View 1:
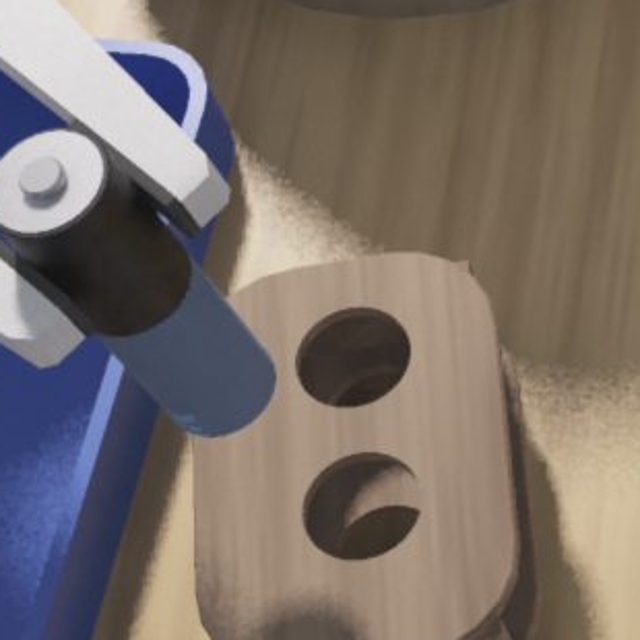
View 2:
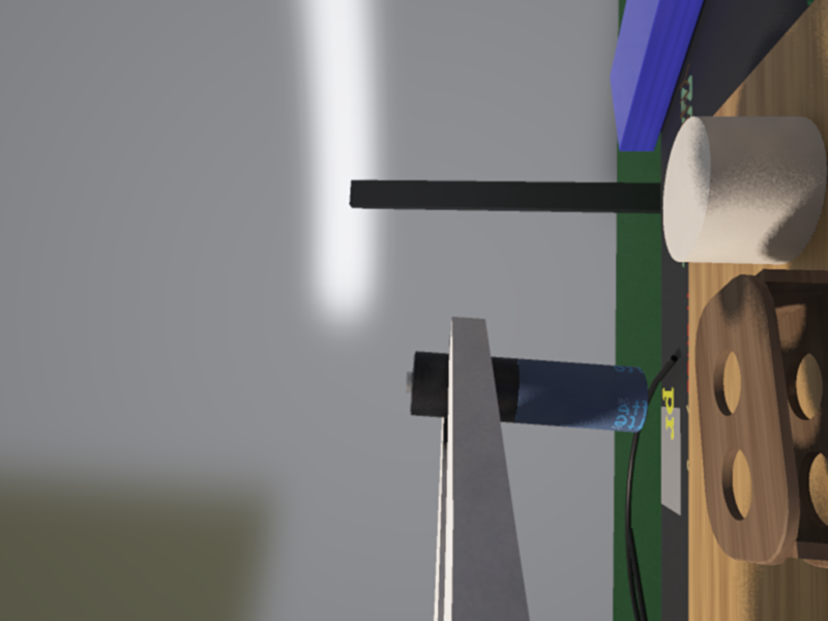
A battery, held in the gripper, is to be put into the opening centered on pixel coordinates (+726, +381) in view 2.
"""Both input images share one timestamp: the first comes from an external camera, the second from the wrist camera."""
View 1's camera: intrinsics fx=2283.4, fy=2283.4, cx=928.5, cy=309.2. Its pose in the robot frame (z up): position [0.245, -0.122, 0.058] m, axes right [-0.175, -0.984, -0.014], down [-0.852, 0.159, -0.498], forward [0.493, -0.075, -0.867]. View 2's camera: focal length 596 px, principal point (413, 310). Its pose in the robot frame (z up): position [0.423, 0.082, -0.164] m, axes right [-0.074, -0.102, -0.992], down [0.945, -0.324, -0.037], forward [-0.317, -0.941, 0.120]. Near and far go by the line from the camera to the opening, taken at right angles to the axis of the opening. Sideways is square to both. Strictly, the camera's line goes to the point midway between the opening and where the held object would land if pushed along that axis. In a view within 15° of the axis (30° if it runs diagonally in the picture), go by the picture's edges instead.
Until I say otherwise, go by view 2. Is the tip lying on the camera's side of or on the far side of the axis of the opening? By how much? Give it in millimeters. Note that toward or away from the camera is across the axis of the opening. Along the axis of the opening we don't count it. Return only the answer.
Camera's side, 13.2 mm
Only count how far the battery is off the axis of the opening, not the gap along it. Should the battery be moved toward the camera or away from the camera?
away from the camera
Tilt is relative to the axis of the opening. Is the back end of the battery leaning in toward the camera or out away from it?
toward
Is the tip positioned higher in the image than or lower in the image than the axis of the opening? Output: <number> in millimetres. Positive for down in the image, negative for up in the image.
5.0
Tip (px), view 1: (223, 388)
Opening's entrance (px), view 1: (361, 505)
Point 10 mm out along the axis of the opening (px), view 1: (344, 473)
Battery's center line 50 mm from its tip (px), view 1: (45, 181)
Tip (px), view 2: (637, 399)
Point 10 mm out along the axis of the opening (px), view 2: (682, 379)
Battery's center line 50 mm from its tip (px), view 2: (412, 382)
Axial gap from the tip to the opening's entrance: 23.6 mm
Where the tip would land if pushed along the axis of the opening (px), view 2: (751, 405)
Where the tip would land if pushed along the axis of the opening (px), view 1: (271, 469)
